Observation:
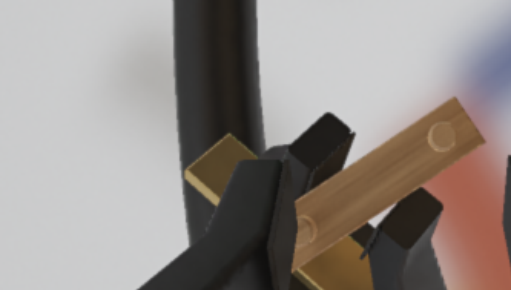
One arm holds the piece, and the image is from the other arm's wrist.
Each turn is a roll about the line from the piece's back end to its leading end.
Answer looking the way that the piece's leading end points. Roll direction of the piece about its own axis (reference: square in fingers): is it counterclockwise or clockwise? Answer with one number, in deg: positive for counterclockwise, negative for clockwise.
+17

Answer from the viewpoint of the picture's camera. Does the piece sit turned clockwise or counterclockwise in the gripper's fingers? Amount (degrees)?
17 degrees clockwise
